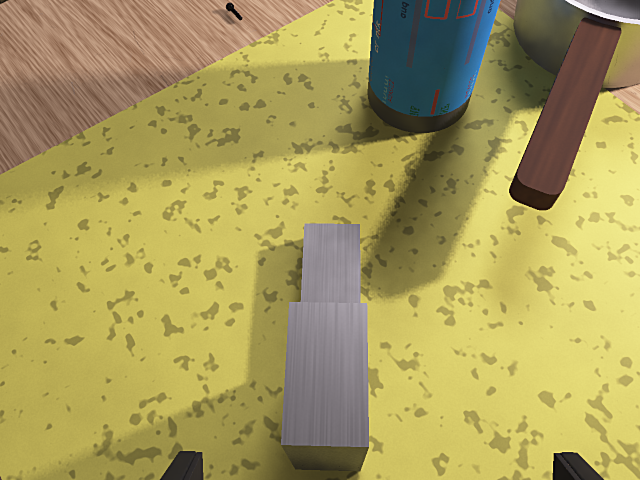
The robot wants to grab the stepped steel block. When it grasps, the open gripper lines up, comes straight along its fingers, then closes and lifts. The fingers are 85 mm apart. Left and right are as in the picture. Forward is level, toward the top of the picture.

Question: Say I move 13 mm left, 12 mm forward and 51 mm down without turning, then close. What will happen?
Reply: It swings in the fingers, since they grip too far from its center of mass.

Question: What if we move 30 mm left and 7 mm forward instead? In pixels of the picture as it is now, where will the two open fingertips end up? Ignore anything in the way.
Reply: [87, 446] and [424, 447]

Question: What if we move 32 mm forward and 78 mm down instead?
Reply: [252, 407] and [467, 407]

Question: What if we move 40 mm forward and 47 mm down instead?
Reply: [242, 368] and [483, 367]

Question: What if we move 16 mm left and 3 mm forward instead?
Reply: [141, 461] and [484, 462]

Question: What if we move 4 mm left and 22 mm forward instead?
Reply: [196, 385] and [518, 385]

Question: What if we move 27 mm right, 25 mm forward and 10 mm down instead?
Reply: [314, 384] and [619, 384]
